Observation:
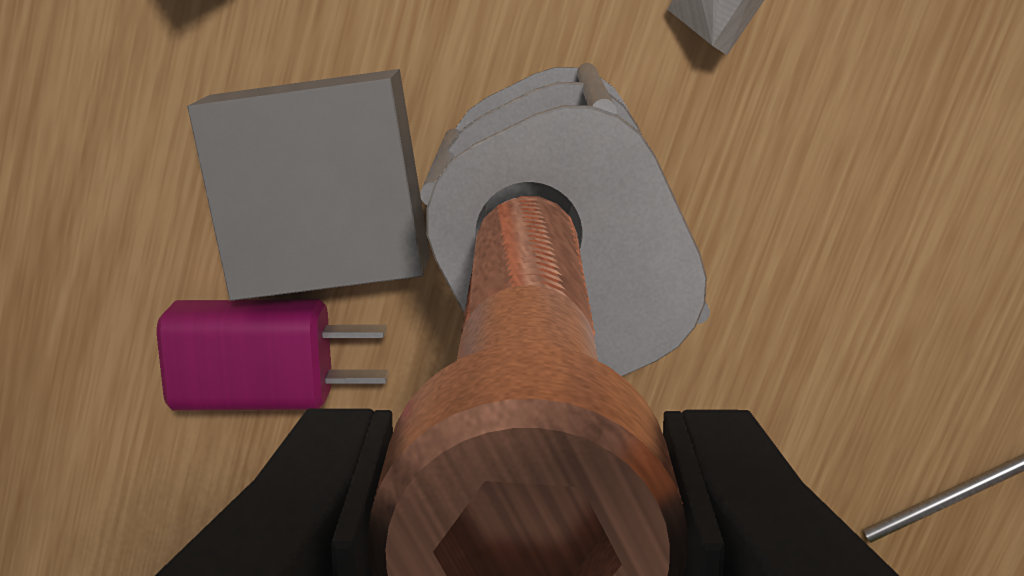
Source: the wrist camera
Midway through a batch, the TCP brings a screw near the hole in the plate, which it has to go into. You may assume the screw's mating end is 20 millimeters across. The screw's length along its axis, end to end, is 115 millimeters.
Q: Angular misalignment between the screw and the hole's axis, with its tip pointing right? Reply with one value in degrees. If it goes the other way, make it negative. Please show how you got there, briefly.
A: Tip at (527, 244)
50 mm back along its center line: (527, 331)
If it were straight, that would be at (527, 331)
The difference has a component of 0.2 px right
At about 6.69 px/mm, that's 0.2 / 6.69 = 0.0 mm
Its back end leans asin(0.0 / 50) = 0° that way
Final answer: 0
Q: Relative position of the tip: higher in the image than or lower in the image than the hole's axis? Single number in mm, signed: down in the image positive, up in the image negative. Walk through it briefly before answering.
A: Tip at (527, 244), hole at (528, 234)
Gap along the axis ≈ 9.1 mm
Pushed straight in, it lands at (527, 233)
Its miss has a component of 1.6 px up in the image
Scale that way ≈ 4.86 px/mm
Offset = 1.6 / 4.86 = 0.3 mm
Final answer: -0.3
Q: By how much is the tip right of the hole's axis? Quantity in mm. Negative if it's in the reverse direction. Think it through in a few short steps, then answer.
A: Tip at (527, 244), hole at (528, 234)
Gap along the axis ≈ 9.1 mm
Pushed straight in, it lands at (527, 233)
Its miss has a component of 1.4 px left
Scale that way ≈ 5.02 px/mm
Offset = 1.4 / 5.02 = 0.3 mm
Final answer: -0.3
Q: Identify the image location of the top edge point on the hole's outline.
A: (529, 182)
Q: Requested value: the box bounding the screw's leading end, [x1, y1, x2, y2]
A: [480, 198, 574, 289]
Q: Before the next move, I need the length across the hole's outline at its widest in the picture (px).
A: 107 px
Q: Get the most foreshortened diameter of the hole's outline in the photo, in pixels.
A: 103 px
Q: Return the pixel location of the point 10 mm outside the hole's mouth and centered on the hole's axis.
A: (528, 247)
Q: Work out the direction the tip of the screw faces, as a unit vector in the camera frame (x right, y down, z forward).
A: [0.01, -0.30, 0.96]
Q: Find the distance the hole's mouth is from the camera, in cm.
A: 22.7 cm
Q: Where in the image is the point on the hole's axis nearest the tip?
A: (528, 246)
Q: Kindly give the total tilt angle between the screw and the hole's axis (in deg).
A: 0°
